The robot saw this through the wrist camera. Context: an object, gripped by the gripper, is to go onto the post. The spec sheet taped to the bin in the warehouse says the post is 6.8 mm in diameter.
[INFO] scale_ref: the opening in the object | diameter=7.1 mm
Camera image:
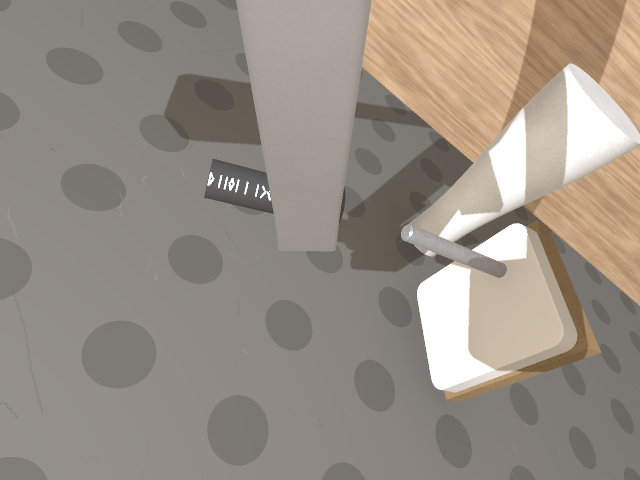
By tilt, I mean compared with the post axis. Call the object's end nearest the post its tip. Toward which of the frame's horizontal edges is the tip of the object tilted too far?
Toward the top edge

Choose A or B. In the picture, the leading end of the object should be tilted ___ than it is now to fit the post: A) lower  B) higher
A

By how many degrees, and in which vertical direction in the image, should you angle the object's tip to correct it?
7.5° down

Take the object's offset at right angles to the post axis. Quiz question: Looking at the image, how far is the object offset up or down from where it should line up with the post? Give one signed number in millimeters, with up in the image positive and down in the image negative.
-2.1 mm

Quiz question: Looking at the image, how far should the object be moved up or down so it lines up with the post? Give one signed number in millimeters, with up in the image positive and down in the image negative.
+2.1 mm

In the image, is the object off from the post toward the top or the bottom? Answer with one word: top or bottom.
bottom

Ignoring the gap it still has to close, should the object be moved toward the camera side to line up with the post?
Yes

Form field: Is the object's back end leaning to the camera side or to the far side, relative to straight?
The back end leans 8.2° to the far side.
